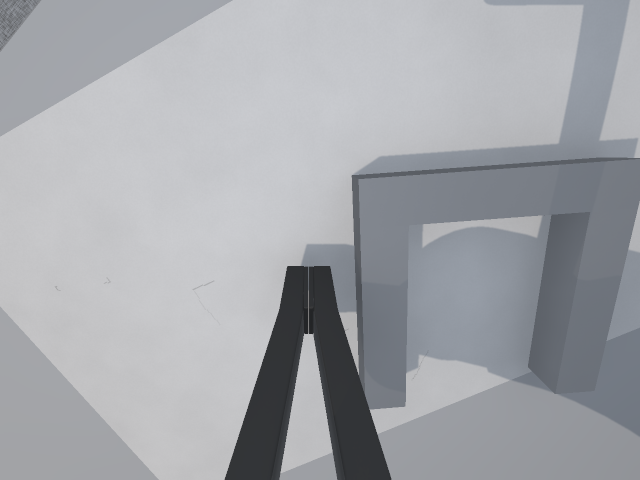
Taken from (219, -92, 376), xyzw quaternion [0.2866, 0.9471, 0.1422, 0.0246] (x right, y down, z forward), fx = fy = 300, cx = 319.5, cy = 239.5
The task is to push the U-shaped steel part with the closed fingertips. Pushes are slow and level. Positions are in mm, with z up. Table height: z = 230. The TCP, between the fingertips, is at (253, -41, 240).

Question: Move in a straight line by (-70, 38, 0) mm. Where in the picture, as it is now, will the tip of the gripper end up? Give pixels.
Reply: (468, 266)

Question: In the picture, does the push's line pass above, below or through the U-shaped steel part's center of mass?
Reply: Through it

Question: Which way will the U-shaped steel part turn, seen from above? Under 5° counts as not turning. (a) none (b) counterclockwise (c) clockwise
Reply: a

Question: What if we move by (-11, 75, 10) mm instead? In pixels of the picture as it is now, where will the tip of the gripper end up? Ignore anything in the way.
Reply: (407, 386)

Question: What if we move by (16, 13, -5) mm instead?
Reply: (296, 312)

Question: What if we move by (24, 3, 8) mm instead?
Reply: (270, 318)
